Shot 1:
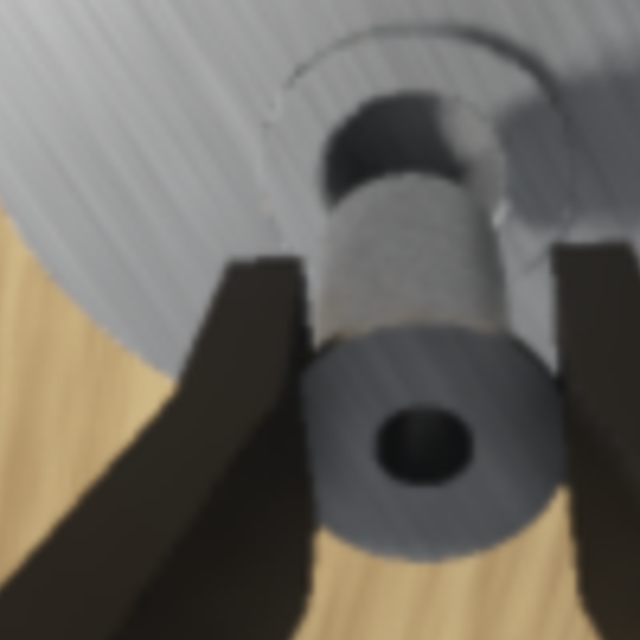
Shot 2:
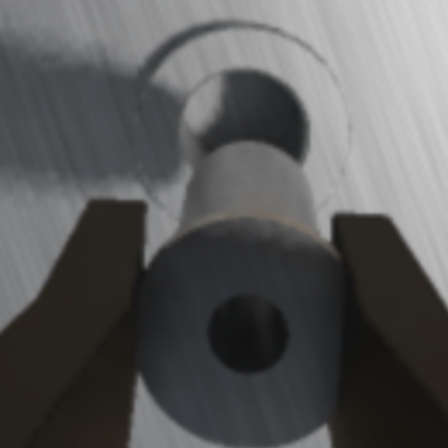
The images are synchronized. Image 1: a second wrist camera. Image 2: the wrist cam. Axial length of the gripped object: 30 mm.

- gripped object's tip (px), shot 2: [248, 206]
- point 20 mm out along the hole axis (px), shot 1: [413, 274]
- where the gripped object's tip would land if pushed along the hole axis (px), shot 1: [411, 157]
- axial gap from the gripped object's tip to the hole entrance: 20 mm
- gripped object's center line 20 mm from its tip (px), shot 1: [418, 372]
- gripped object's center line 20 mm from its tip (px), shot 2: [248, 282]
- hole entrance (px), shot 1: [415, 178]
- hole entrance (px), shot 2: [242, 134]
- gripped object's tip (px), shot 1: [409, 253]
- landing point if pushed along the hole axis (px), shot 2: [242, 151]
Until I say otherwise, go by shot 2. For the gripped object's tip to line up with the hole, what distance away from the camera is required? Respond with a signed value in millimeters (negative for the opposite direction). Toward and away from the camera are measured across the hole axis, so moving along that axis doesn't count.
-3
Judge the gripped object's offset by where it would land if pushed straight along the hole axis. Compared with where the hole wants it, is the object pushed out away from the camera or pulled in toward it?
Pushed out
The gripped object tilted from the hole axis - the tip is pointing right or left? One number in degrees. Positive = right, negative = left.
3
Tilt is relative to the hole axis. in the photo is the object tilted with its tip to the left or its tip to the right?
right
